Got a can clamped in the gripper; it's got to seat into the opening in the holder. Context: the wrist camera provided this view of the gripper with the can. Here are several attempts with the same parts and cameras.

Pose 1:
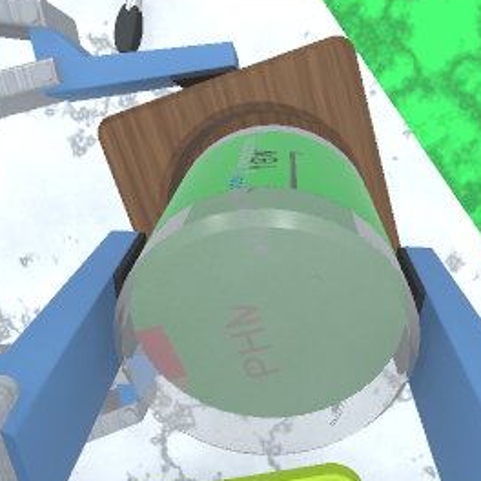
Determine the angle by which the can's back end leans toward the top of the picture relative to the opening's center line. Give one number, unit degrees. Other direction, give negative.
-14
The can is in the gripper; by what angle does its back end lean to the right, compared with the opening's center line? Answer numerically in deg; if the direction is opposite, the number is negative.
4
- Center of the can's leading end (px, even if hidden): [272, 222]
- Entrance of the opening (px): [261, 215]
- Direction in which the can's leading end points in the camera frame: [0.03, -0.53, 0.85]

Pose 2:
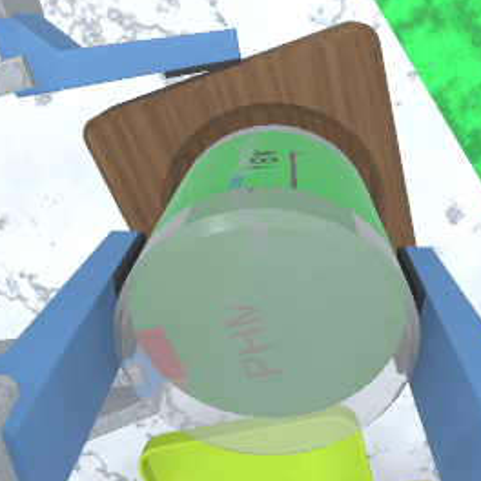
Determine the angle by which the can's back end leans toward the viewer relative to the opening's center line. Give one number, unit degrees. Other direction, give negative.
0
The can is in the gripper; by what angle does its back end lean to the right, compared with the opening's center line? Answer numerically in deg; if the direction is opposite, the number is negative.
0
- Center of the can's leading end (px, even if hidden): [272, 222]
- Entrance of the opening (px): [272, 222]
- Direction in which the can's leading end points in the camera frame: [0.03, -0.53, 0.85]

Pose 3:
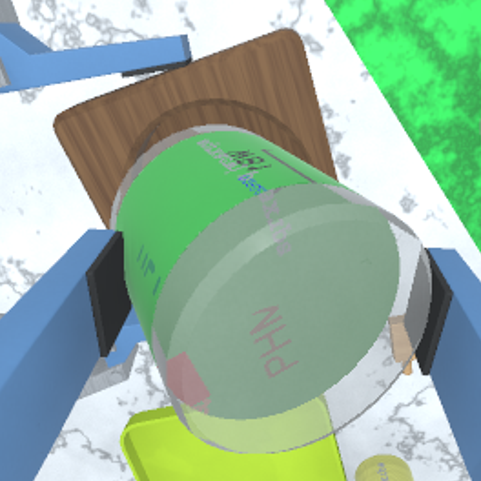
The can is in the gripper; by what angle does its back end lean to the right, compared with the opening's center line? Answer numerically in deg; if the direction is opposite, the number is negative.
25
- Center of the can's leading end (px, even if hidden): [210, 224]
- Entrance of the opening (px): [221, 204]
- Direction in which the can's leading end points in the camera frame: [-0.41, -0.49, 0.77]

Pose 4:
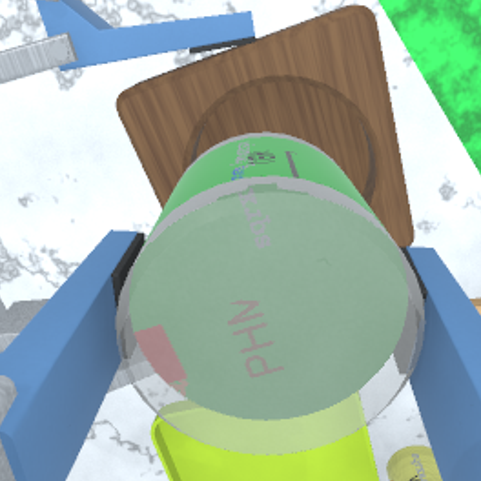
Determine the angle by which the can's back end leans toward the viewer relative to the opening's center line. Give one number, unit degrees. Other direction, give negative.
4
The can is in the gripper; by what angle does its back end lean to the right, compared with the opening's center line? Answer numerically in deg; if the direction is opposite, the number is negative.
3
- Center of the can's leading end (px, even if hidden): [264, 230]
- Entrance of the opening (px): [282, 184]
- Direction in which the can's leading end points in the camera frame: [-0.03, -0.46, 0.89]

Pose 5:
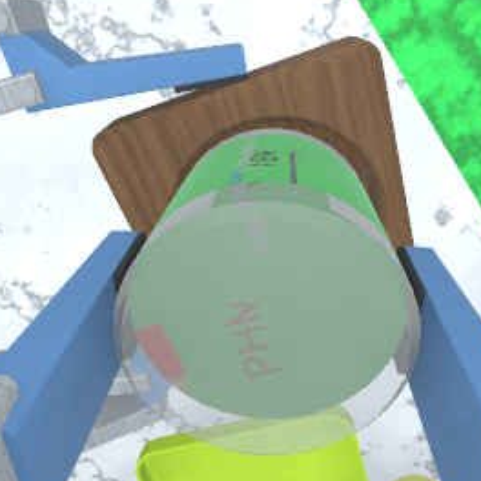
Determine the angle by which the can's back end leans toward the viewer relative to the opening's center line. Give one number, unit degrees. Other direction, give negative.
2
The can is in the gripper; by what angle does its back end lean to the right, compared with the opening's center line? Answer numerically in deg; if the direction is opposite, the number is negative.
-2
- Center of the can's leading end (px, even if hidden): [272, 226]
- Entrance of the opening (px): [277, 230]
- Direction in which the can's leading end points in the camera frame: [0.03, -0.50, 0.87]

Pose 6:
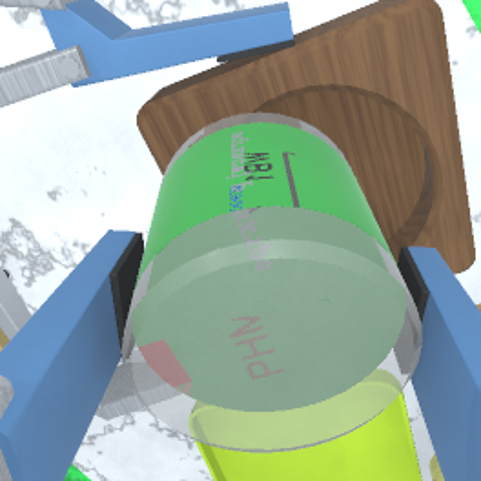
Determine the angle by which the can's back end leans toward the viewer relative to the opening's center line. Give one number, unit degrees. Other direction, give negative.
0
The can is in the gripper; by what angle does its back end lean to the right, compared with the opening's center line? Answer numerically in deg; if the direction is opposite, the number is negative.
9
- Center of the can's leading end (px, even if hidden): [258, 209]
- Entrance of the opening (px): [324, 204]
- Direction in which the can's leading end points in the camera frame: [-0.06, -0.63, 0.77]
